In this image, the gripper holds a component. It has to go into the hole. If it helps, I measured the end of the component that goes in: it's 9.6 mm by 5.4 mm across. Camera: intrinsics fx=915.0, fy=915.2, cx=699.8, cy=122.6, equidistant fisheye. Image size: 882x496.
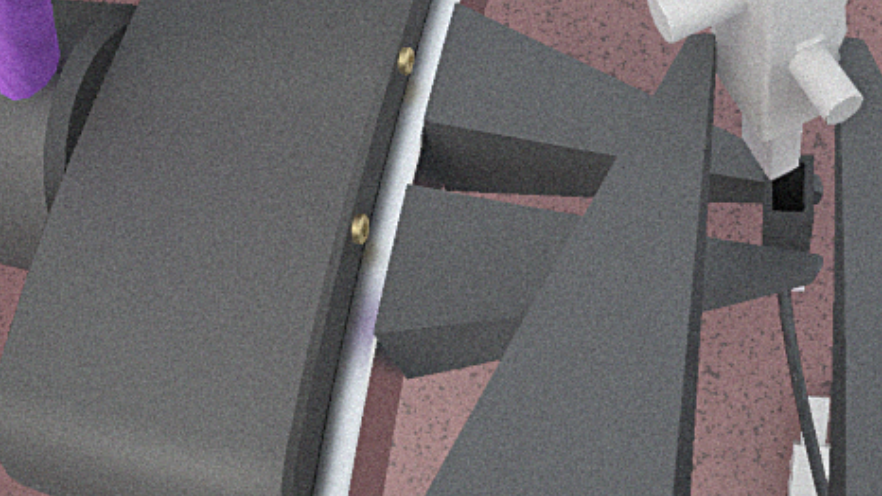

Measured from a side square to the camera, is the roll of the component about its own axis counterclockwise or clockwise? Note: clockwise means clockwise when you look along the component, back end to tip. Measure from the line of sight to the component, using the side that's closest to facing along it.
counterclockwise

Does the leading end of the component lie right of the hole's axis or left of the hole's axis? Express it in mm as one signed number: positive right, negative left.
-3

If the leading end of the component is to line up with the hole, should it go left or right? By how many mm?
3 mm right

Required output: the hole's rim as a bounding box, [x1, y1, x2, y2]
[771, 160, 805, 212]

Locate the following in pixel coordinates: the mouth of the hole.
[788, 186]

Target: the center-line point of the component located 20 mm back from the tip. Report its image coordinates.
[773, 81]

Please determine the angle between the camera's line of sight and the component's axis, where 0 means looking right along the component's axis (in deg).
30

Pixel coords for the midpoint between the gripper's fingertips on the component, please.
[776, 43]

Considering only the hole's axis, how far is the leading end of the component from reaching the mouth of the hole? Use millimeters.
12 mm

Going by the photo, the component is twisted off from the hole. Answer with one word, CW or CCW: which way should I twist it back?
CW

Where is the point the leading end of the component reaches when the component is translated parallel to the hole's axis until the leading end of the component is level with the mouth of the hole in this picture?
[768, 186]

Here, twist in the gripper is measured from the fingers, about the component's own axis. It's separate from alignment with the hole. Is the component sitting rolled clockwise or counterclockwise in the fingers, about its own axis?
counterclockwise
